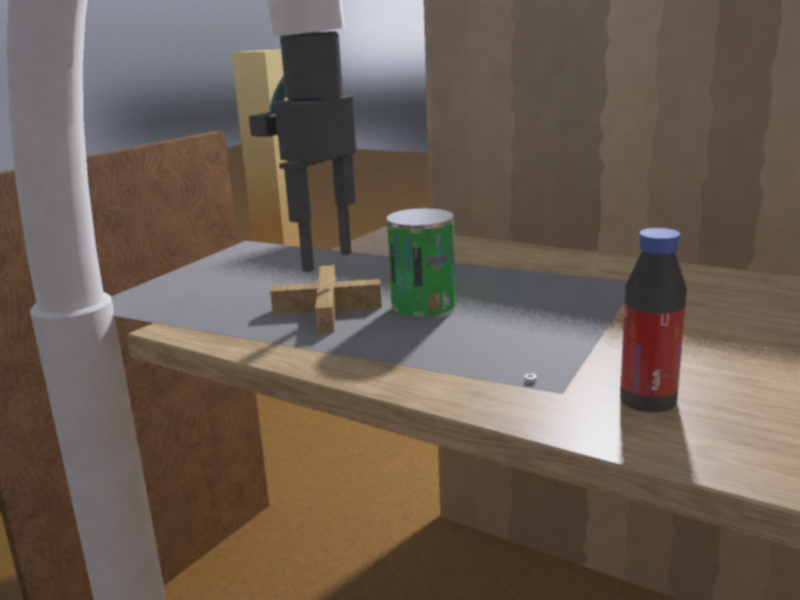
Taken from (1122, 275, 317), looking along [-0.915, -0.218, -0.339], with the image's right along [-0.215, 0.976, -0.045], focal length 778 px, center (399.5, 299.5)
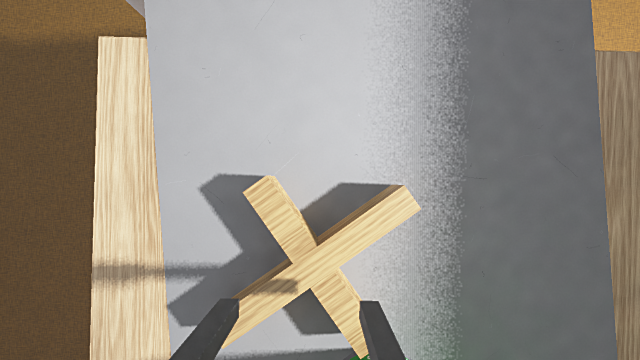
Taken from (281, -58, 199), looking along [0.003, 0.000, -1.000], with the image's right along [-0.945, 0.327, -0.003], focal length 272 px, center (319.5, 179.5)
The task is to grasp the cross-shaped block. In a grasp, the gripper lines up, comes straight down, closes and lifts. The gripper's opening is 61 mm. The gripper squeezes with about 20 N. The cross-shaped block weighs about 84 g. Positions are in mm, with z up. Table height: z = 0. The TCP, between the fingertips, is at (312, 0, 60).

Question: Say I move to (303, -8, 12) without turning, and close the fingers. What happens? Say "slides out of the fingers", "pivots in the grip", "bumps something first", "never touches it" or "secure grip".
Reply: secure grip
